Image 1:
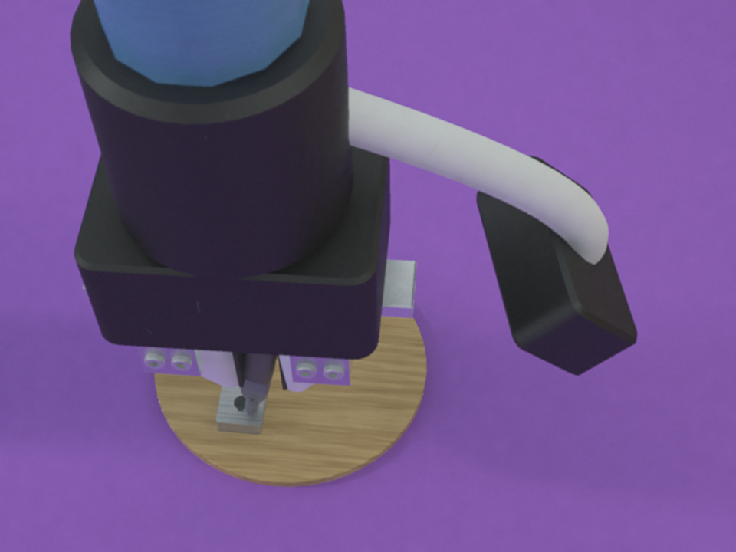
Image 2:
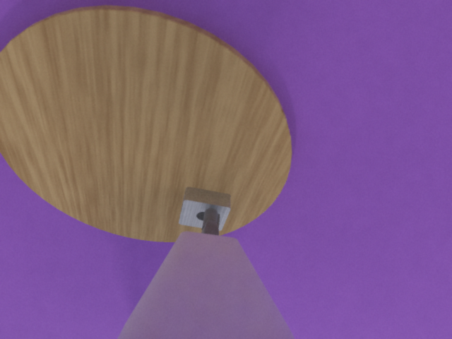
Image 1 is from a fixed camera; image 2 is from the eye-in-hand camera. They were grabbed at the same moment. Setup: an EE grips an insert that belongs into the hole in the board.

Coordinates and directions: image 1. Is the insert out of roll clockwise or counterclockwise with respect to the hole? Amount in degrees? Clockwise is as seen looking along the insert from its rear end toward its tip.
8 deg clockwise

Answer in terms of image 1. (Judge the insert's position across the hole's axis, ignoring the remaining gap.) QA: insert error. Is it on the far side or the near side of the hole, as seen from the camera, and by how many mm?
Near side, 3 mm

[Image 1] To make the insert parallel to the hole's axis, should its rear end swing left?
yes

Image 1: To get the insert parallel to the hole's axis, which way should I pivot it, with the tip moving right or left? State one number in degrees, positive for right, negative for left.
9

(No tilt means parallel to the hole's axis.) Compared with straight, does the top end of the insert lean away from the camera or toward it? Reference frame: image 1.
away

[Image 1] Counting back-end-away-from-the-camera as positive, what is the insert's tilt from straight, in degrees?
2 degrees

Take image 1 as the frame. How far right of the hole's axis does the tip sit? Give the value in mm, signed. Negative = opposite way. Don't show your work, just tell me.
3

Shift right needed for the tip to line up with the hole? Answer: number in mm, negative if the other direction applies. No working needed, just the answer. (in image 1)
-3
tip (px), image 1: (251, 407)
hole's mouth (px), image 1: (241, 402)
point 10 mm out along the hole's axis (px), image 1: (240, 386)
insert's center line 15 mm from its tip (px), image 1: (256, 382)
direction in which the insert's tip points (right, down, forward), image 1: [-0.18, 0.64, 0.75]
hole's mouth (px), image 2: (203, 216)
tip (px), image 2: (211, 212)
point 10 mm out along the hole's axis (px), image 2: (201, 240)
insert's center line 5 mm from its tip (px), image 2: (209, 222)
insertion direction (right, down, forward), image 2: [0.03, -0.70, 0.71]
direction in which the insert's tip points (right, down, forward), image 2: [0.06, -0.58, 0.81]
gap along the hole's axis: 1 mm
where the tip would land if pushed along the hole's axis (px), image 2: (211, 211)
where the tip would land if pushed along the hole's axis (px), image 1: (251, 408)
